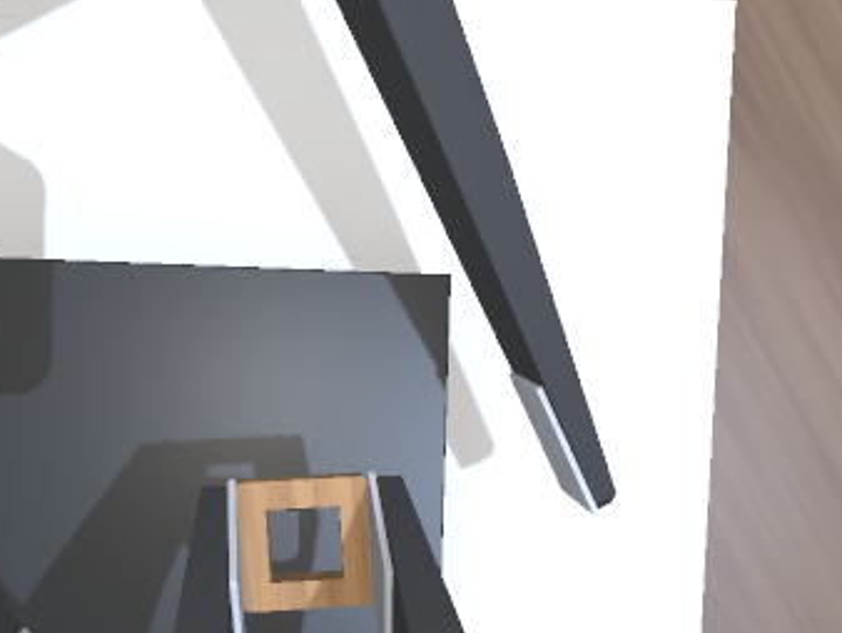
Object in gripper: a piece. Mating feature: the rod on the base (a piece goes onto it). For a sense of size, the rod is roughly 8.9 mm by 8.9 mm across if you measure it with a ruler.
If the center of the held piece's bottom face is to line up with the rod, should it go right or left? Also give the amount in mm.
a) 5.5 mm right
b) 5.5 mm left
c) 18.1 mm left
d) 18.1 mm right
b
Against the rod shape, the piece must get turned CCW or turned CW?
CW
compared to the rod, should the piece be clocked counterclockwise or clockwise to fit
clockwise
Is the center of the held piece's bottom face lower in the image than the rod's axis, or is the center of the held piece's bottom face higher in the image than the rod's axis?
Higher
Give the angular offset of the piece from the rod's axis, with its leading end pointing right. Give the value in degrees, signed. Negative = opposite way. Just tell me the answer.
1
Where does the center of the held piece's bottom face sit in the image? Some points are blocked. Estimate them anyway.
[305, 537]
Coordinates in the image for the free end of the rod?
[270, 537]
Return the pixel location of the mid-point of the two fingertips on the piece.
[303, 523]
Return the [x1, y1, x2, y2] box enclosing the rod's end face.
[242, 509, 299, 565]
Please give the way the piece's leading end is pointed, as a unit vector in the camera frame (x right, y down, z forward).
[-0.07, -0.13, 0.99]
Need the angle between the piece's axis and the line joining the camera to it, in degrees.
8 degrees
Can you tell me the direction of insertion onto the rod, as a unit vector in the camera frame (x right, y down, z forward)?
[-0.10, -0.11, 0.99]
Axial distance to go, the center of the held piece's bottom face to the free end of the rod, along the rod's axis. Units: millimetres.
Can't tell exactly when looking along the axis: probably 0 to 17 mm. A look from the side would help.
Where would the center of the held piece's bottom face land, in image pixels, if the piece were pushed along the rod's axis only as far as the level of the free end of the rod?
[304, 532]
